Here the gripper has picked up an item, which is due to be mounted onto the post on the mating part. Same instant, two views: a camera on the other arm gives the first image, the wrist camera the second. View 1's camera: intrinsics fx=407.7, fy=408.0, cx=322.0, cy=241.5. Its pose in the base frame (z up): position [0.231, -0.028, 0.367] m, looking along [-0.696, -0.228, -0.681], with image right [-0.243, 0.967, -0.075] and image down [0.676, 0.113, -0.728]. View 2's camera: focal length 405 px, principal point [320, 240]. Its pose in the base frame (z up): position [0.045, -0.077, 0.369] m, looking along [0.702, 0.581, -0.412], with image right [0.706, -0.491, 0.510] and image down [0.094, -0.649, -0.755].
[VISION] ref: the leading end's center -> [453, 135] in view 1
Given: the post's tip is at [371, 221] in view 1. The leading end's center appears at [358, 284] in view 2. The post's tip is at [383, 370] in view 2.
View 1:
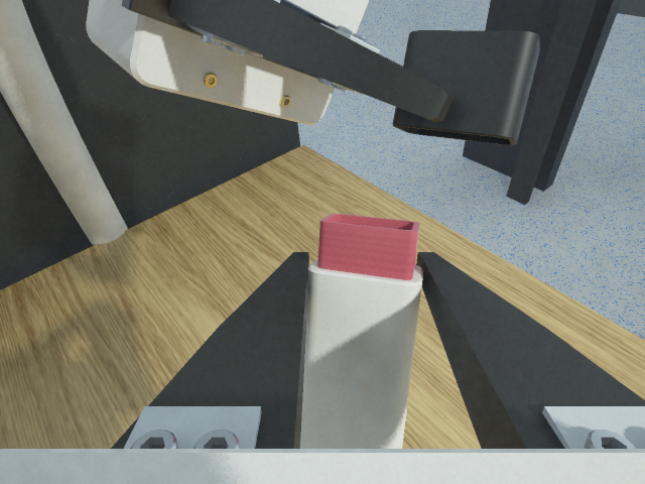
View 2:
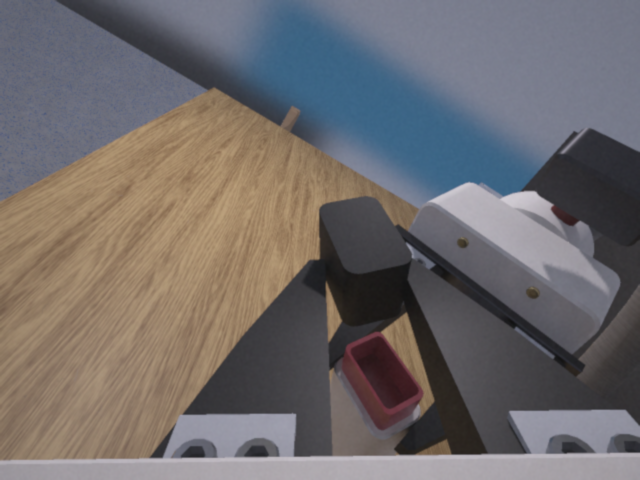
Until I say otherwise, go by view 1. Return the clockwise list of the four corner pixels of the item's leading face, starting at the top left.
[388, 124], [513, 138], [517, 146], [408, 133]
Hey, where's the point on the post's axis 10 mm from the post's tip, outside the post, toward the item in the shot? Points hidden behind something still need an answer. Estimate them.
[374, 183]
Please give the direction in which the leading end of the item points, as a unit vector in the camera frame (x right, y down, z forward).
[-0.16, 0.97, 0.20]
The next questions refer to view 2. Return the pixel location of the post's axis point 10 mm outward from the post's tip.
[390, 353]
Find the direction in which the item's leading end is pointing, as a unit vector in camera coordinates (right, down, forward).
[0.01, 0.73, 0.68]
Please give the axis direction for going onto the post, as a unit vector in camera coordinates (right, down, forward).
[-0.08, 0.70, 0.71]
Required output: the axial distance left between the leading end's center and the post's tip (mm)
22.7
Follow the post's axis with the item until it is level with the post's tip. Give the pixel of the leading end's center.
[347, 327]
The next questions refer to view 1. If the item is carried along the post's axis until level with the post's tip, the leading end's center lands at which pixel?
[441, 227]
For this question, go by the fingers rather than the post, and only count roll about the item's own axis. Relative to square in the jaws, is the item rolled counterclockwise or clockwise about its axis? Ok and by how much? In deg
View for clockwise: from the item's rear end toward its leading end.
15.2 degrees counterclockwise
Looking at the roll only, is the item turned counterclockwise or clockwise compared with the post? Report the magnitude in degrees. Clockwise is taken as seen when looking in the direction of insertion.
12.9 degrees clockwise
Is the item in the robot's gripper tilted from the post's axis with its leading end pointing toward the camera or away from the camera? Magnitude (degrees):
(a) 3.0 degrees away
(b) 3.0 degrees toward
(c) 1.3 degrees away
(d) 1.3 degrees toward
b
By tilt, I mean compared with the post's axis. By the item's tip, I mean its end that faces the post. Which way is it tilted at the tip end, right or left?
left
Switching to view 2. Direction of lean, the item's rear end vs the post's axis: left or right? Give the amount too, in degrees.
5.8 degrees left
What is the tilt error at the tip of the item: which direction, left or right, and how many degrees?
Right, 5.8°
